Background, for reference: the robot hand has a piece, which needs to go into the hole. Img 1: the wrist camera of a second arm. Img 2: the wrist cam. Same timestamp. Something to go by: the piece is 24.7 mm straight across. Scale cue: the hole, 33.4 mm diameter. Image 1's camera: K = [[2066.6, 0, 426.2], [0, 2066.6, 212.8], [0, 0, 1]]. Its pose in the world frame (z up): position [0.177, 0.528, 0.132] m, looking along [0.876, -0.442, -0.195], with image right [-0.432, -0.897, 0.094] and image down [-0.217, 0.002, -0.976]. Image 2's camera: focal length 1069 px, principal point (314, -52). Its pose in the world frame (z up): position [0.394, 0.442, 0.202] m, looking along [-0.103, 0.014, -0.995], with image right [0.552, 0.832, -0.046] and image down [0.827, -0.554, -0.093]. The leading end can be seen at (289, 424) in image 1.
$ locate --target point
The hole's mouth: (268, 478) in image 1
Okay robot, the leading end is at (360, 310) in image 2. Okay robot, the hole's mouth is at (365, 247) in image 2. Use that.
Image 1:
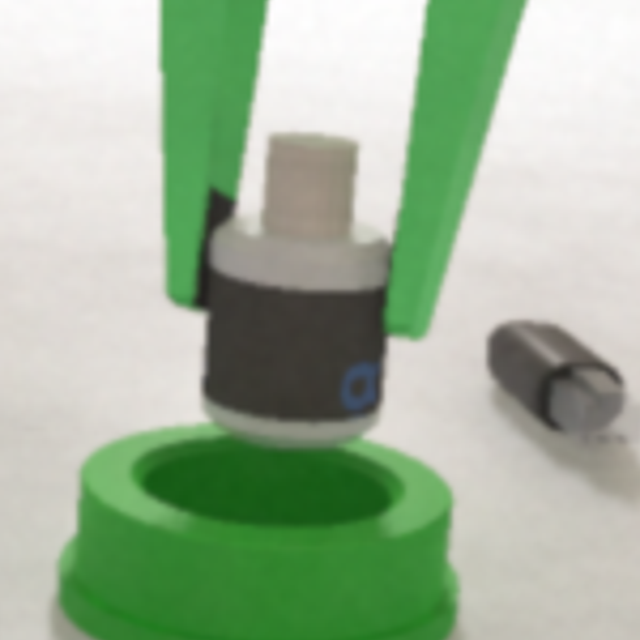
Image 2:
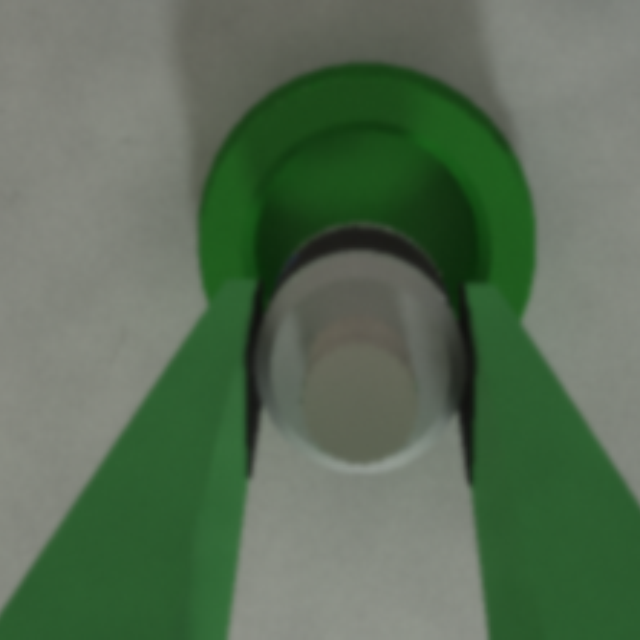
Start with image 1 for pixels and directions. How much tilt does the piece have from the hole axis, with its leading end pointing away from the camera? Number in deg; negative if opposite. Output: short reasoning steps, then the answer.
If it were straight, the piece would be seen about 73° from end-on
It's seen about 73° from end-on
Its back end leans 73 - 73 = 0°
Answer: 0
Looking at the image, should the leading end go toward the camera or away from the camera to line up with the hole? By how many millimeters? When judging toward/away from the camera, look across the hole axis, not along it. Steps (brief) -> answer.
Leading end at (289, 424), hole at (268, 478)
Gap along the axis ≈ 5.4 mm
Pushed straight in, it lands at (286, 462)
Its miss has a component of 17.7 px away from the camera
Scale that way ≈ 2.39 px/mm
Offset = 17.7 / 2.39 = 7.4 mm
Answer: Toward, 7.4 mm
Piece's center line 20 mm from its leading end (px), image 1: (301, 282)
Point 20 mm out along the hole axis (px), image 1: (280, 333)
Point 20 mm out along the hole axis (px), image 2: (366, 276)
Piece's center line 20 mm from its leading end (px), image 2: (359, 350)
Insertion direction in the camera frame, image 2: [0.05, 0.09, 0.99]
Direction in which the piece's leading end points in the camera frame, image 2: [0.04, 0.09, 1.00]
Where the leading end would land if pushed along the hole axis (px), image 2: (360, 301)
